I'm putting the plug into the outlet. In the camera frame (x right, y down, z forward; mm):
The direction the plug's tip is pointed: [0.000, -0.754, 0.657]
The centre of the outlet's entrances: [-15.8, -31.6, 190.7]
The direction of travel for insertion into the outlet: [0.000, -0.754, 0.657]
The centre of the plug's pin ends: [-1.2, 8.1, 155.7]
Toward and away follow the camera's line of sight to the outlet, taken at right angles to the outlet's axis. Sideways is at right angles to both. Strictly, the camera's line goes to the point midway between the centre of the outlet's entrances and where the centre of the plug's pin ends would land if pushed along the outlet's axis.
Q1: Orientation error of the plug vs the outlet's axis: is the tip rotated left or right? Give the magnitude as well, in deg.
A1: 0 degrees
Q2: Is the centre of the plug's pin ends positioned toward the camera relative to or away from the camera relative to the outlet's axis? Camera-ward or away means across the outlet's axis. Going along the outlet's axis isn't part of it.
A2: Toward
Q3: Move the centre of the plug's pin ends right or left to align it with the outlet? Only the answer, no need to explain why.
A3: Left
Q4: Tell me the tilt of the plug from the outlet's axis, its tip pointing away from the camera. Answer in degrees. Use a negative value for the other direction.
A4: 0
